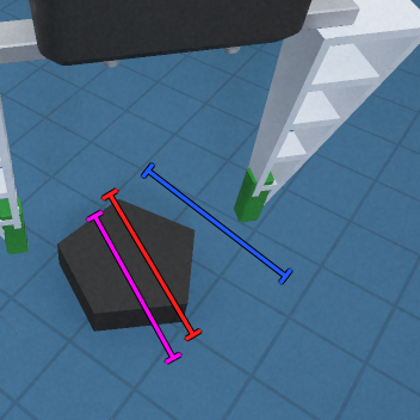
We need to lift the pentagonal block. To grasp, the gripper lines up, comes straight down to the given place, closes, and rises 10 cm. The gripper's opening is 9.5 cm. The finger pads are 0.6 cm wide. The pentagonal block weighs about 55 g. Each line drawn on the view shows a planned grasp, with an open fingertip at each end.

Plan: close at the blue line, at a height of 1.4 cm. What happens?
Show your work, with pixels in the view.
Open fingertips: [147, 170] and [285, 276]
Way in: clear.
Between the pads: nothing. They close 1.2 cm to the side of it.
Answer: The fingers miss it, and close on air.
